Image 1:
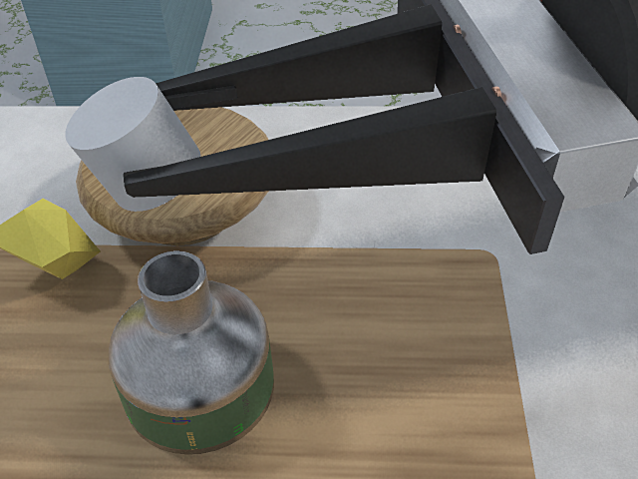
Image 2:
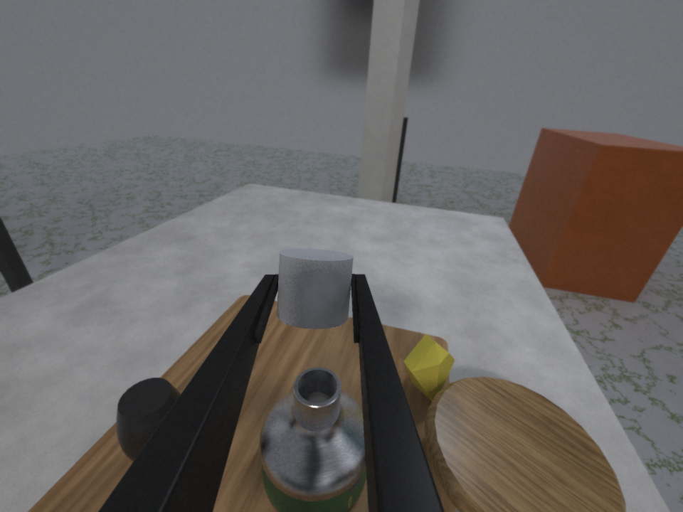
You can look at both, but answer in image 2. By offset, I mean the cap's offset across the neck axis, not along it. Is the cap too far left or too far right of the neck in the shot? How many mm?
Left, 2.8 mm

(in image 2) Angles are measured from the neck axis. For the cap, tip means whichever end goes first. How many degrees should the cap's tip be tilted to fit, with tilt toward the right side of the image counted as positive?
3°

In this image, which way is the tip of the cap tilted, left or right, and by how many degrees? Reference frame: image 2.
Left, 3 degrees

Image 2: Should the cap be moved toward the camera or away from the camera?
away from the camera

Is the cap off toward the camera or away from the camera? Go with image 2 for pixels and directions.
toward the camera

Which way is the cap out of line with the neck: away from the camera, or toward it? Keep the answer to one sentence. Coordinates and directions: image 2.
It is out of line toward the camera.

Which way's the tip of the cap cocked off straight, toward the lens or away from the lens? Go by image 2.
Toward

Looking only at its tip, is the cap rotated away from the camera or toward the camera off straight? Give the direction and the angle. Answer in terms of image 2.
Toward the camera, 19°

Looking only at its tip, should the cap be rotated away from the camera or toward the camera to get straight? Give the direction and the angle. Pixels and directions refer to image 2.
Away from the camera, 19°
